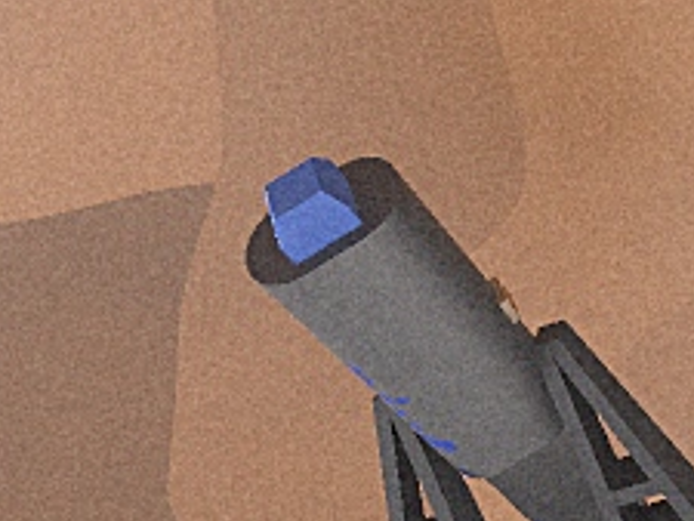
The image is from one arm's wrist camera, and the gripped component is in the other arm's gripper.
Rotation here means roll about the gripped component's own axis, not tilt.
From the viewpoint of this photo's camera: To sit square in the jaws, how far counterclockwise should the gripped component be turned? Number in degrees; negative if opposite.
-16.8

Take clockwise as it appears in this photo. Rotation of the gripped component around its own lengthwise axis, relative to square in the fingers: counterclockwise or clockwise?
Counterclockwise

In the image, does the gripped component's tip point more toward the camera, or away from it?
Toward
